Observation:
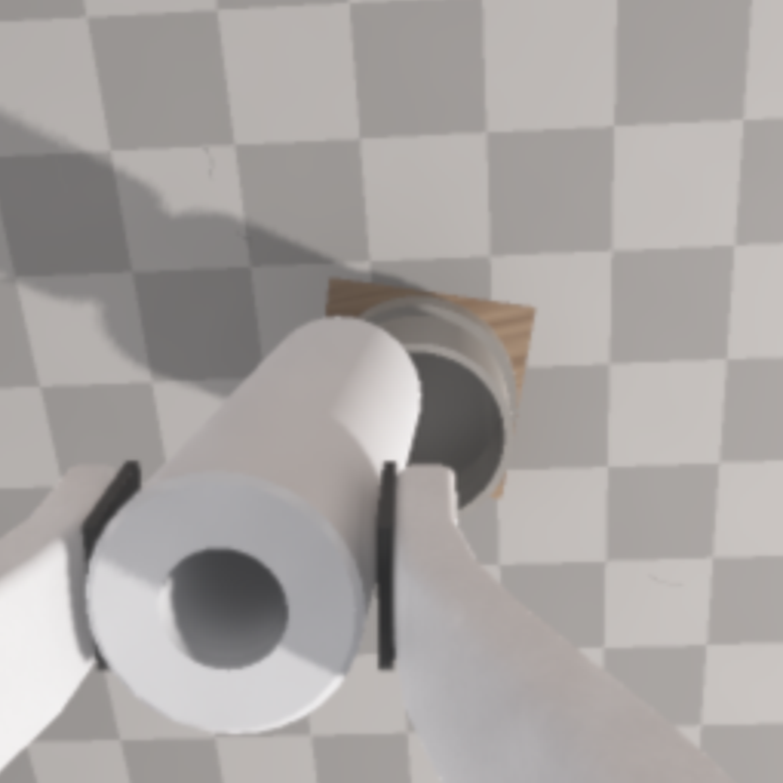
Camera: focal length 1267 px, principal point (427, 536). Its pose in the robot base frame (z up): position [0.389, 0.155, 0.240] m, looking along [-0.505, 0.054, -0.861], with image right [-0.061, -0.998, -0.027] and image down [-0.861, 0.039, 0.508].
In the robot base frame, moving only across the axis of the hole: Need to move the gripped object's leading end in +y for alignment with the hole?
No

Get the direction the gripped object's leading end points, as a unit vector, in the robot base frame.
[-0.22, -0.01, -0.98]

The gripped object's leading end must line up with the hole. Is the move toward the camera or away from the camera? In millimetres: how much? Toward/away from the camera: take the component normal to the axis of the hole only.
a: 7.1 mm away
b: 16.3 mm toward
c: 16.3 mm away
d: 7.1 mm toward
a

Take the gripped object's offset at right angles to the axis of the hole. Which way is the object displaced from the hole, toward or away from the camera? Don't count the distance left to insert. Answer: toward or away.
toward

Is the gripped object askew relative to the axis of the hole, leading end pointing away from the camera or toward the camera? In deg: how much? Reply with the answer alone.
Away, 5°

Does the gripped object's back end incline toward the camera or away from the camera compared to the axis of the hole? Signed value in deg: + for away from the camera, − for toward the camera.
-5

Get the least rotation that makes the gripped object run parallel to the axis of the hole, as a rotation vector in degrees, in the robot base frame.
[2, -5, 0]

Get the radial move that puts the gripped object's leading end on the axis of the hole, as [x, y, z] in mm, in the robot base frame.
[-9.8, -12.6, 0.9]
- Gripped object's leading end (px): (341, 396)
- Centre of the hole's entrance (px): (416, 438)
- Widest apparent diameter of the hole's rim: 177 px
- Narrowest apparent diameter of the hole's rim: 167 px
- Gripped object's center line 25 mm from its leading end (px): (323, 428)
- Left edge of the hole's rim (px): (328, 425)
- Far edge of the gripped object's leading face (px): (331, 471)
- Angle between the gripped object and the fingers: 5°
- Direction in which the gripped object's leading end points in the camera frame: [0.05, -0.31, 0.95]
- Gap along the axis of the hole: 4.0 mm
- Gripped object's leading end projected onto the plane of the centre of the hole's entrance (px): (342, 389)
